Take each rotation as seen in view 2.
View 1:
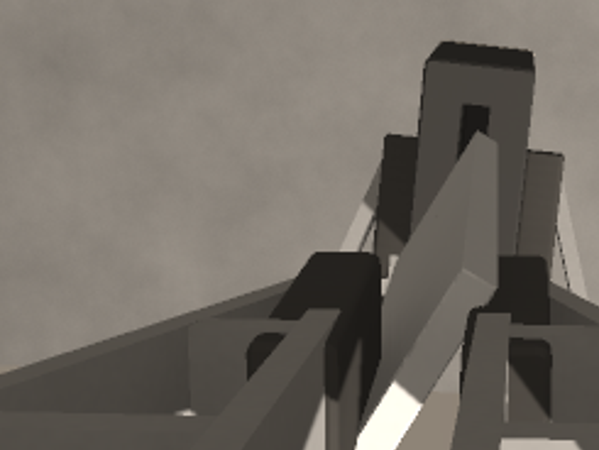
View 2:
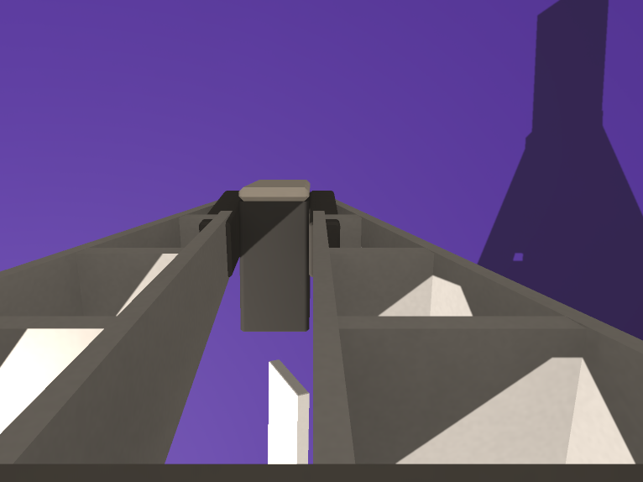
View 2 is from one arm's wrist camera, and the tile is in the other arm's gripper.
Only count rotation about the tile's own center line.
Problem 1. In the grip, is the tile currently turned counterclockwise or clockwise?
counterclockwise
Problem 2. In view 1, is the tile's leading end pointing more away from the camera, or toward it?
away
